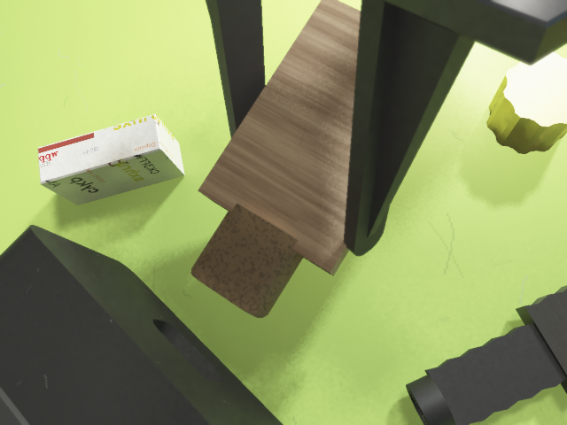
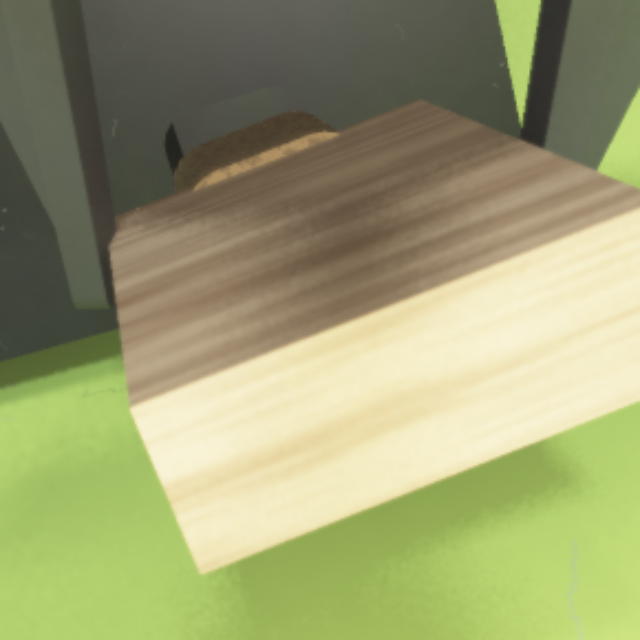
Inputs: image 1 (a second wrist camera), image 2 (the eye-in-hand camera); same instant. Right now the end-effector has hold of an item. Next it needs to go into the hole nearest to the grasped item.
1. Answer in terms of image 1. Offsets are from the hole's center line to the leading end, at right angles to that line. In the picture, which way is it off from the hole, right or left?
left
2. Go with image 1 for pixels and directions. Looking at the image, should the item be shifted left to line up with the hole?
No
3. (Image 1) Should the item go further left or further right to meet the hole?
right
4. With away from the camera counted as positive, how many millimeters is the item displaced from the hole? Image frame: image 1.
1 mm
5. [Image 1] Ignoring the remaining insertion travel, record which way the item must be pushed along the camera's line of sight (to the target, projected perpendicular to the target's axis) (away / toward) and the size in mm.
Toward, 1 mm
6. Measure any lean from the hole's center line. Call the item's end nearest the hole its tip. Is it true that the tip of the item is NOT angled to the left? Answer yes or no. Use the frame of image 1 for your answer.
yes
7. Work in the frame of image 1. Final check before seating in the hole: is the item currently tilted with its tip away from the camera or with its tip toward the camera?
It is tilted with its tip 3° away from the camera.
